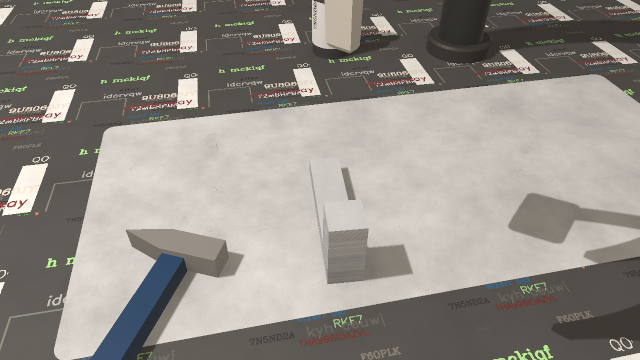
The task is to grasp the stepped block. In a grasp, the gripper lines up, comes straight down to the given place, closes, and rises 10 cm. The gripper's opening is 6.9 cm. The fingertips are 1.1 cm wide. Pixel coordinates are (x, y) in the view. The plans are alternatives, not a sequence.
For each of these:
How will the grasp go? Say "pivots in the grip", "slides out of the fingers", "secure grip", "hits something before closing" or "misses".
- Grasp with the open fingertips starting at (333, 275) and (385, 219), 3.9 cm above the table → slides out of the fingers
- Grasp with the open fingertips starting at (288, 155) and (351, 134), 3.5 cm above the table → misses
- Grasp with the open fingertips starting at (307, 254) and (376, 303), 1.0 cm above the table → slides out of the fingers
